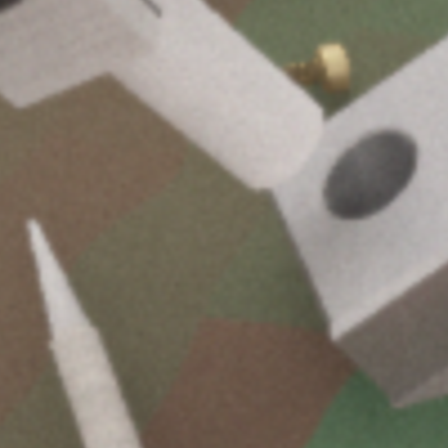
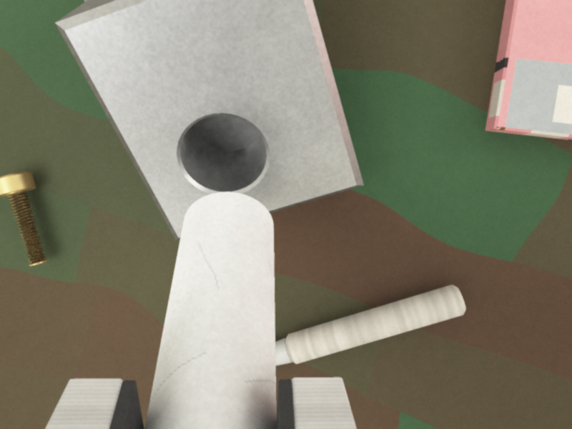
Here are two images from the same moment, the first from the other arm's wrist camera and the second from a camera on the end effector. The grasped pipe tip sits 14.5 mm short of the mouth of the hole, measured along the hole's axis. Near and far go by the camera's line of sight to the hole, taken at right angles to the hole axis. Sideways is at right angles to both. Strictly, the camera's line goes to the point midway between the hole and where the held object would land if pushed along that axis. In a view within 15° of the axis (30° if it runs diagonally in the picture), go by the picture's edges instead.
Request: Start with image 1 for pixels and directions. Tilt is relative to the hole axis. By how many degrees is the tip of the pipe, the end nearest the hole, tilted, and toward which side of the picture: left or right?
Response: 6.4° to the right

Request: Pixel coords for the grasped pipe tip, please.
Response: (281, 144)

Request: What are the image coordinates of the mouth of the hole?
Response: (367, 173)

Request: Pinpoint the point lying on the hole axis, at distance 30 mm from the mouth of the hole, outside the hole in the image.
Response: (269, 59)

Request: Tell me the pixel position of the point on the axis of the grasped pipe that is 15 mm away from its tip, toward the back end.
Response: (218, 90)

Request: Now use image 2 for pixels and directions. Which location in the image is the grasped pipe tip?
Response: (228, 226)

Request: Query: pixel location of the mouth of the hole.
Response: (223, 156)

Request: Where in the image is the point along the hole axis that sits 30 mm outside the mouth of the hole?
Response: (212, 244)

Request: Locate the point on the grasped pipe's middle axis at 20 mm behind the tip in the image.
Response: (221, 311)

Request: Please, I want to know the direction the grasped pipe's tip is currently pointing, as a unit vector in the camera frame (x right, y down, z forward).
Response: [-0.03, -0.65, 0.76]

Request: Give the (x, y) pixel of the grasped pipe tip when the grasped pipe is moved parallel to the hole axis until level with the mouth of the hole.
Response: (232, 188)

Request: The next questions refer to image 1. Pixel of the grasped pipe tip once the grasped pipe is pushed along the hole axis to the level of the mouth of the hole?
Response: (327, 195)

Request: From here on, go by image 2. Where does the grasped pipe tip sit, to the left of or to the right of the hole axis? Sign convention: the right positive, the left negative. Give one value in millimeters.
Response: 2.5

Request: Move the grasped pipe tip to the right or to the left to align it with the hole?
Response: Left
